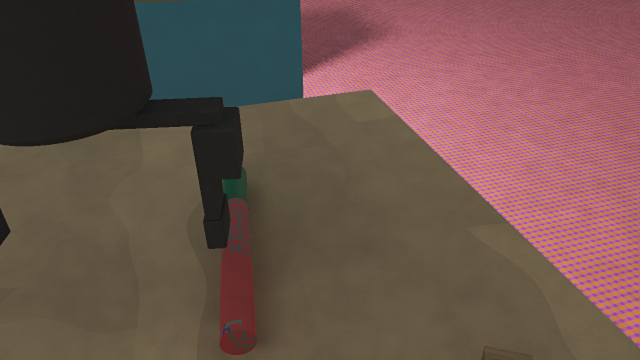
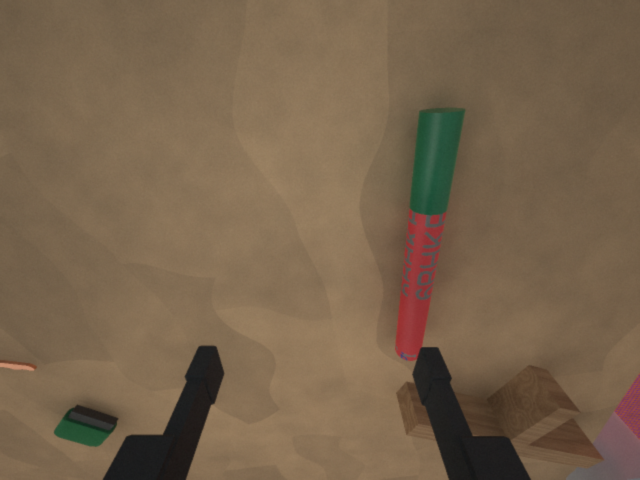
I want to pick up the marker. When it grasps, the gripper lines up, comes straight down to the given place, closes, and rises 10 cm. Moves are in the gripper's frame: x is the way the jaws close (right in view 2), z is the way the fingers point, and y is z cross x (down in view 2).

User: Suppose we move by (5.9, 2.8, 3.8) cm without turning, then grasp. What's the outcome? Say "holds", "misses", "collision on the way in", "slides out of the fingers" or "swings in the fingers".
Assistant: holds

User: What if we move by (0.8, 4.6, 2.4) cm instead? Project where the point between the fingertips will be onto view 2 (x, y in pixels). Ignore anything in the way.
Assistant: (331, 371)

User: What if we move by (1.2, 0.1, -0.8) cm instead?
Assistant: (344, 377)

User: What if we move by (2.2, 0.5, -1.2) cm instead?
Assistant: (368, 390)

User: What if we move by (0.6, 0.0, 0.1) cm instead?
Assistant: (332, 359)

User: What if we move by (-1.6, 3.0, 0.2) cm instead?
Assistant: (288, 393)
